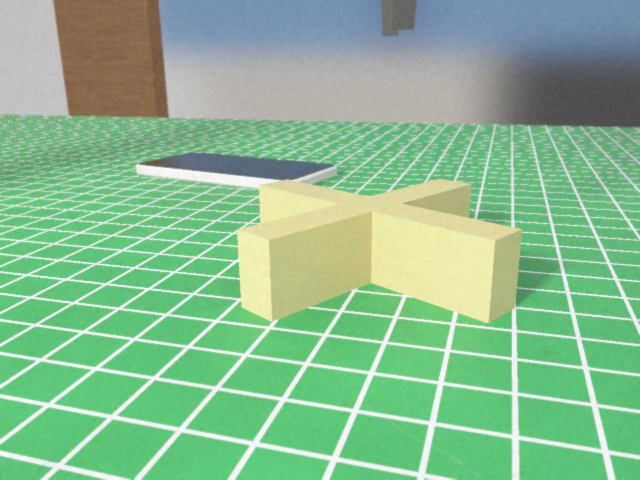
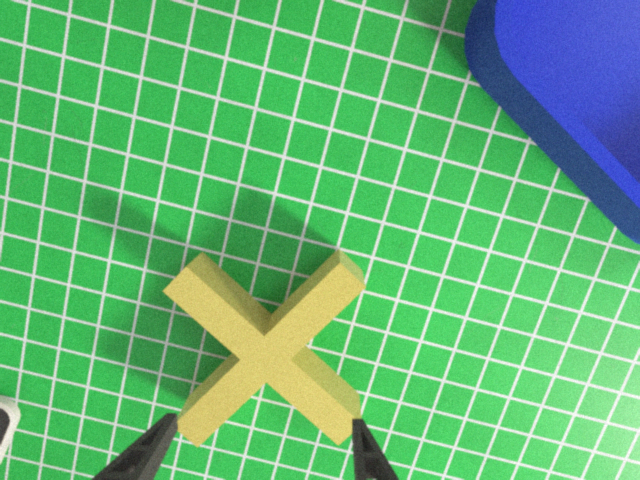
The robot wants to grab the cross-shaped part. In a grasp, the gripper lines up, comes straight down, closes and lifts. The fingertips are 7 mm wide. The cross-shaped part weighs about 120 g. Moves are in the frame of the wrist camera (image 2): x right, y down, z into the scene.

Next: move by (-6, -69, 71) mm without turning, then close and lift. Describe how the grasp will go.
The fingers miss it, and close on air.
